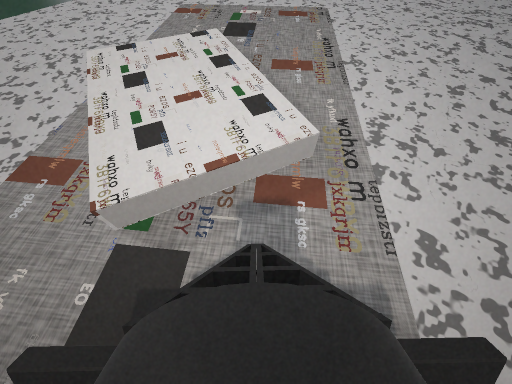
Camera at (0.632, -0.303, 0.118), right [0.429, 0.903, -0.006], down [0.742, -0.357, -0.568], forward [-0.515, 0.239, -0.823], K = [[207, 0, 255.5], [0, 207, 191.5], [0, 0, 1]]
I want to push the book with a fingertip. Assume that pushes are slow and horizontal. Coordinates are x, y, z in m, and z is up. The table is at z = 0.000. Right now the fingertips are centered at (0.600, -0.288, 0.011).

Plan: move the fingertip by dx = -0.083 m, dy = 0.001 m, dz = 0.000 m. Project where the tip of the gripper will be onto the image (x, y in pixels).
(208, 150)

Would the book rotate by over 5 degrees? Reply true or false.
false

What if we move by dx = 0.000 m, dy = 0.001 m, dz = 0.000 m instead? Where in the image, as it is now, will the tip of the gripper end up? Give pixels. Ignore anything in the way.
(257, 252)

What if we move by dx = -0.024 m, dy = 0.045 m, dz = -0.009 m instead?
(301, 196)
